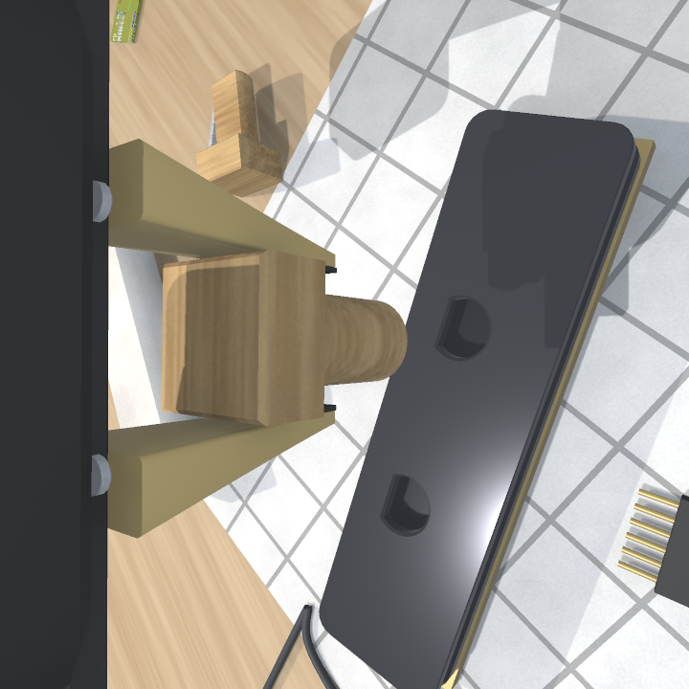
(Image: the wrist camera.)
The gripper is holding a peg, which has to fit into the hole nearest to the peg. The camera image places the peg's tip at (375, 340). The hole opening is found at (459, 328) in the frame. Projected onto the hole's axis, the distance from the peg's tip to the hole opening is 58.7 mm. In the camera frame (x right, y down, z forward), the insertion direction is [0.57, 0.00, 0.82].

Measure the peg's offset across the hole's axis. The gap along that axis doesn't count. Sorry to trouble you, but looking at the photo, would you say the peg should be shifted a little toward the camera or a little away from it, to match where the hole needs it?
away
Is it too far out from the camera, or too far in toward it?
Too far in toward the camera, 1.5 mm.
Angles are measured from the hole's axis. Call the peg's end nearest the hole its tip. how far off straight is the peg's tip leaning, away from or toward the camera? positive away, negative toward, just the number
-3°
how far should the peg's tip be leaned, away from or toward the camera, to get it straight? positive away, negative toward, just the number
+3°
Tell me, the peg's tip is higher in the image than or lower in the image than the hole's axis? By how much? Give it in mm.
4.3 mm lower
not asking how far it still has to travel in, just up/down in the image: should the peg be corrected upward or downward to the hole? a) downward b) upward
b
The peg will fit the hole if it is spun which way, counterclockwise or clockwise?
clockwise
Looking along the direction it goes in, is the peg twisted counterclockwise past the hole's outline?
Yes.
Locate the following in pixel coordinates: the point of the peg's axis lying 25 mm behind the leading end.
(310, 339)
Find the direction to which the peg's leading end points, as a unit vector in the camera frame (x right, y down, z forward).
[0.61, 0.02, 0.79]
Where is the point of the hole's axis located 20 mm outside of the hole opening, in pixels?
(434, 326)
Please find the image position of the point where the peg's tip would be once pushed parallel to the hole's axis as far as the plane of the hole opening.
(463, 340)
